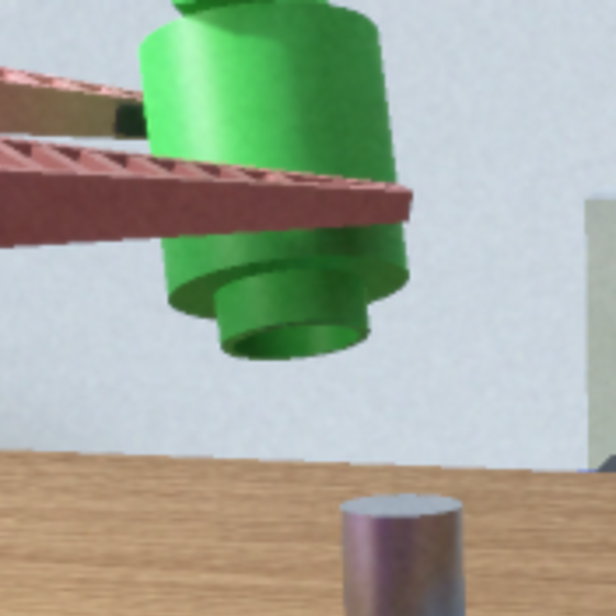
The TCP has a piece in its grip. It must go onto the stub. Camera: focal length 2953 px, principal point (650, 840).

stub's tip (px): (401, 505)
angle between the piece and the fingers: 89°
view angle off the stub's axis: 80°
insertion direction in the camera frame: [0.00, 0.96, 0.29]

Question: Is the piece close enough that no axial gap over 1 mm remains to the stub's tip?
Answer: no
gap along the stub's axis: 24.1 mm
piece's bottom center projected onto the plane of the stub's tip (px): (301, 493)
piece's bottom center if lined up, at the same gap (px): (397, 350)

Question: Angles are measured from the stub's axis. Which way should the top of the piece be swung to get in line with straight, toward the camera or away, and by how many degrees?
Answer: Toward the camera, 21°

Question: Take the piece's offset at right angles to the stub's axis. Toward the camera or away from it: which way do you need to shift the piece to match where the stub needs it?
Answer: Toward

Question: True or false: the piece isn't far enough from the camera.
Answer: False

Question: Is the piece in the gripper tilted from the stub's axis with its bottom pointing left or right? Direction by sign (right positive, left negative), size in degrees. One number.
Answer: +5

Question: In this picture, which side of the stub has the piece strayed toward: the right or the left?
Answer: It has strayed toward the left.

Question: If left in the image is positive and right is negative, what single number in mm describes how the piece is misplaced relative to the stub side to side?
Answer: +15.7 mm
